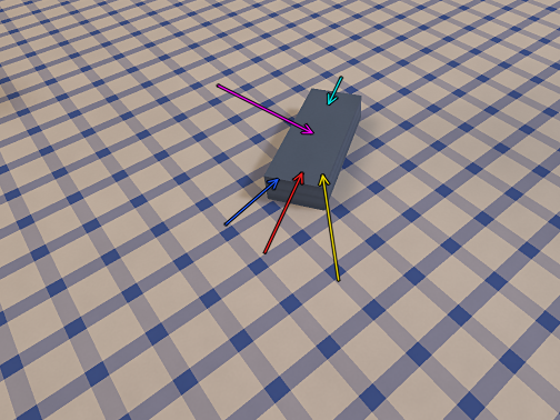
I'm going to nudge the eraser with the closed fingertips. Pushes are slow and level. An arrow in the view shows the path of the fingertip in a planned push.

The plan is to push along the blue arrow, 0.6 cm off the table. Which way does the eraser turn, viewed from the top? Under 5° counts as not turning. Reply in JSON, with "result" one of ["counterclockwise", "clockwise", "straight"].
{"result": "straight"}
